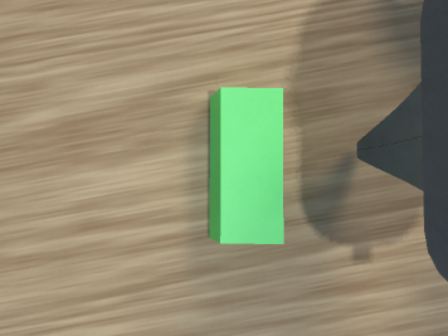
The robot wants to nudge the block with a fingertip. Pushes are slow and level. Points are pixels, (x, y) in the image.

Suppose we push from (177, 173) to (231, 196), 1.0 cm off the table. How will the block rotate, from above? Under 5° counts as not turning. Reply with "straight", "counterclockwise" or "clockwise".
counterclockwise
